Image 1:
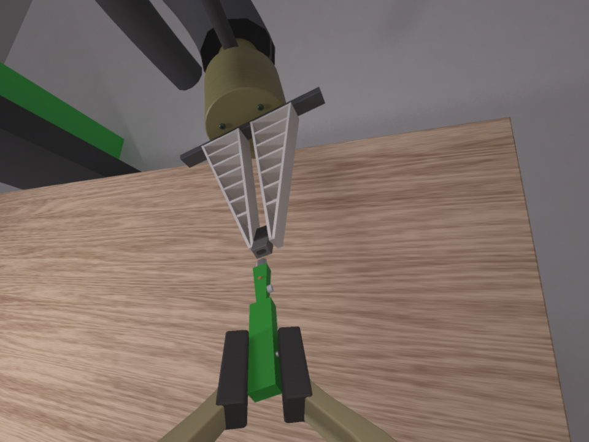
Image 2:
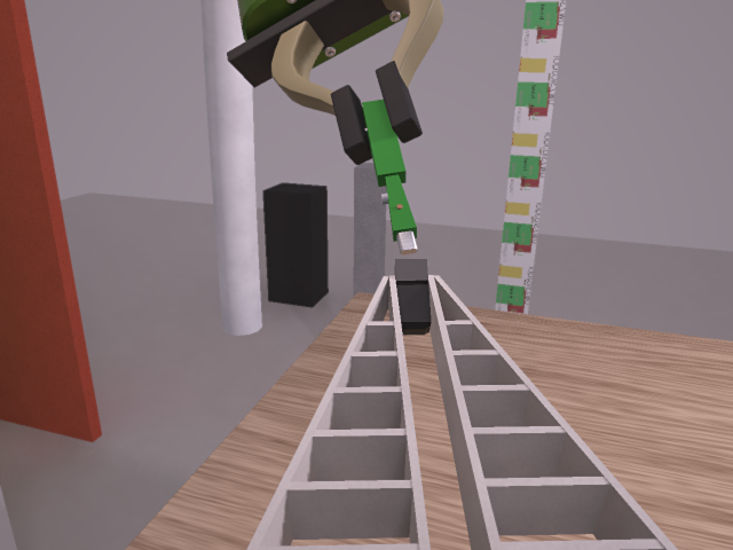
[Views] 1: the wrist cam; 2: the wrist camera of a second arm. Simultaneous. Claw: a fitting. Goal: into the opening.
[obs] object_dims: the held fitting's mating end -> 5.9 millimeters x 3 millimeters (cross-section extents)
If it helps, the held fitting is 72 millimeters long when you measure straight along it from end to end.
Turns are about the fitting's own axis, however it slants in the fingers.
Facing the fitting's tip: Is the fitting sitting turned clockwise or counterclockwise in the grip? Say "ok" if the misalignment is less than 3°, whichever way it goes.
Clockwise
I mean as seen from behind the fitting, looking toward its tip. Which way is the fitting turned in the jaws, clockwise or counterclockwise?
Counterclockwise
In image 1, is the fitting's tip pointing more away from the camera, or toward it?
Away
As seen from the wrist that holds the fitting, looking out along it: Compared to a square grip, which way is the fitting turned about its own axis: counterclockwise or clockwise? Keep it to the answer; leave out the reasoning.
Counterclockwise
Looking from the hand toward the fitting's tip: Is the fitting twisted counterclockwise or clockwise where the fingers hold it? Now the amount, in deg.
Counterclockwise, 22.7°
